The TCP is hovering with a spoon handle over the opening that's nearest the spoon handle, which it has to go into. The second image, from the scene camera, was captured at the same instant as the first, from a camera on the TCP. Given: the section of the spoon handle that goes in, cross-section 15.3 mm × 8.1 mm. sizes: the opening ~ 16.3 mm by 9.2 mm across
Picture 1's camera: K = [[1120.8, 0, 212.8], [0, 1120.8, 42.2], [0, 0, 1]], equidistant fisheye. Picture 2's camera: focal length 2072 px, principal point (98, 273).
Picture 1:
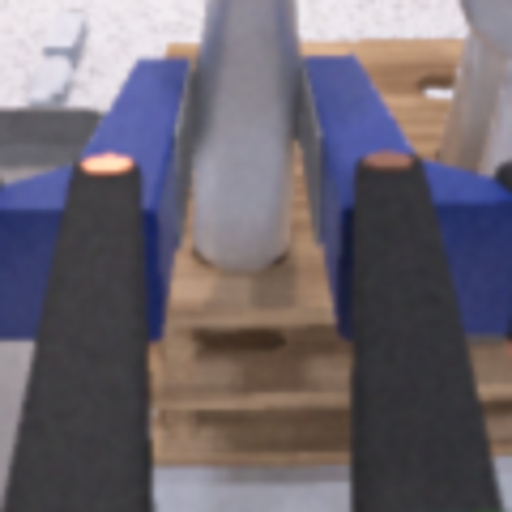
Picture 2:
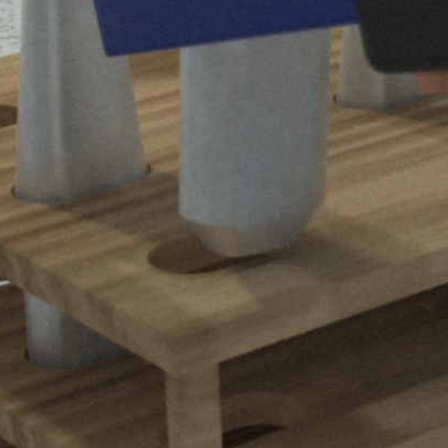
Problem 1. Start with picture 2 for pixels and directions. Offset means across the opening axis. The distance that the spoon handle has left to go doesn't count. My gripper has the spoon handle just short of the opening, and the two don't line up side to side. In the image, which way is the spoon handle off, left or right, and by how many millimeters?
Right, 3 mm

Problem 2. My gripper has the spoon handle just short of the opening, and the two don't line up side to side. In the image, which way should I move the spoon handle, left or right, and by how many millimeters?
Left, 3 mm

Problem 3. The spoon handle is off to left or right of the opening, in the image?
Right

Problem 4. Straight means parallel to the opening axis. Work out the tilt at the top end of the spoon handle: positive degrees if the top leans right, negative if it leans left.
+3°

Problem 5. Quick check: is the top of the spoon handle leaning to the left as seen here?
No.

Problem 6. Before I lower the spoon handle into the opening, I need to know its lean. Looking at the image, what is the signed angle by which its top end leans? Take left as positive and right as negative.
-3°

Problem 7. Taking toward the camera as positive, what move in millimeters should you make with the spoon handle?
-4 mm

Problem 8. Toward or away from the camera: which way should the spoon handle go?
Away from the camera
